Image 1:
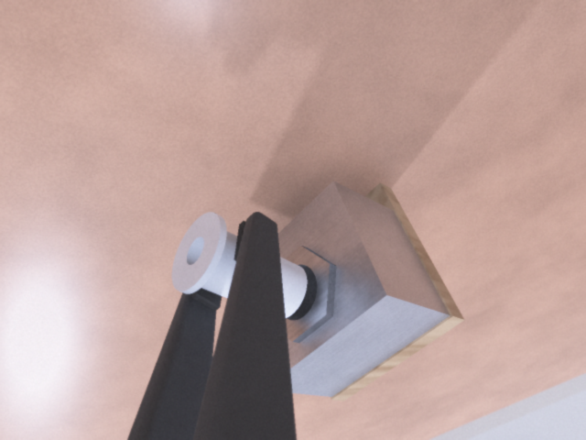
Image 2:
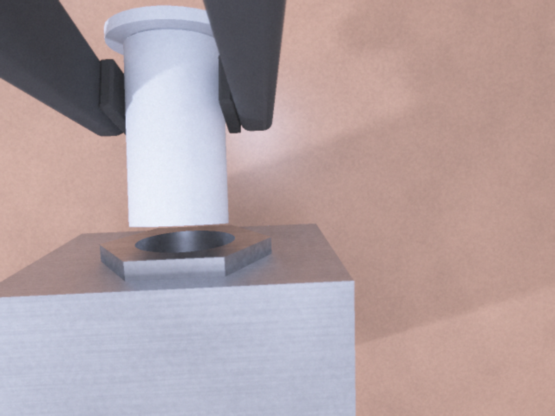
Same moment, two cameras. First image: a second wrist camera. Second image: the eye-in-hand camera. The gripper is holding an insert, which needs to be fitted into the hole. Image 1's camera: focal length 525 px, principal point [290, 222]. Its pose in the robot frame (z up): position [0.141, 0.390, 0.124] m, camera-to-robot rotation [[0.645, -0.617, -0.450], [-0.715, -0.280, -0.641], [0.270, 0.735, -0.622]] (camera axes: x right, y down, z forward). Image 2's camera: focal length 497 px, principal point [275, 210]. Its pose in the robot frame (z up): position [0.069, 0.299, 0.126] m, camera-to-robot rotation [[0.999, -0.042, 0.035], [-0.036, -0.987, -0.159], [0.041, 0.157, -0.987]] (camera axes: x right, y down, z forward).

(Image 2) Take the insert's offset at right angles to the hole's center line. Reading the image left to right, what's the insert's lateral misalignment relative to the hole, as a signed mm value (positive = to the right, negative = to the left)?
-0.8 mm
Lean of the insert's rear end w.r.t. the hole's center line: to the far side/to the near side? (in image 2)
far side
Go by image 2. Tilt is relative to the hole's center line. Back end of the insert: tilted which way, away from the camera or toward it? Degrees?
Away from the camera, 9°
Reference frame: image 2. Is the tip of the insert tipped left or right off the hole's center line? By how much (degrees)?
left, 2 degrees
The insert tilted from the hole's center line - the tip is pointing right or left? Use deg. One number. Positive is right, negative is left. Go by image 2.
-2
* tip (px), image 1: [287, 291]
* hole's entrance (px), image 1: [296, 292]
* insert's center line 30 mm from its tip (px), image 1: [205, 255]
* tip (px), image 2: [179, 224]
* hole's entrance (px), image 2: [185, 240]
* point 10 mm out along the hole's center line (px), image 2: [182, 183]
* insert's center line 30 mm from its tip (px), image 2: [174, 52]
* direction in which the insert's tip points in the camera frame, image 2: [0.03, 1.00, 0.00]
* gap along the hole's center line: 2.9 mm
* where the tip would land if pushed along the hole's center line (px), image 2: [180, 240]
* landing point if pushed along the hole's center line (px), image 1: [294, 293]
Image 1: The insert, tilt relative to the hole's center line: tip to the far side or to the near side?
near side
